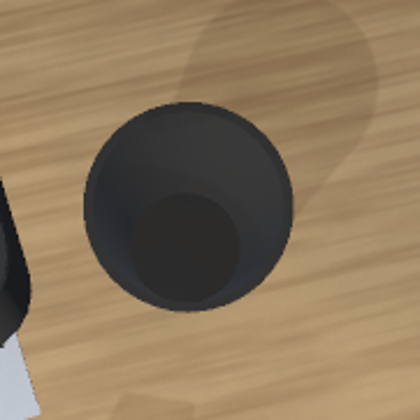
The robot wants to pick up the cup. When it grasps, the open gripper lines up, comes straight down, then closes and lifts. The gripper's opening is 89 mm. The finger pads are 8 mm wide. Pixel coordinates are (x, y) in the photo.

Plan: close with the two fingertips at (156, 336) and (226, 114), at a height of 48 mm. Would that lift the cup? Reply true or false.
true
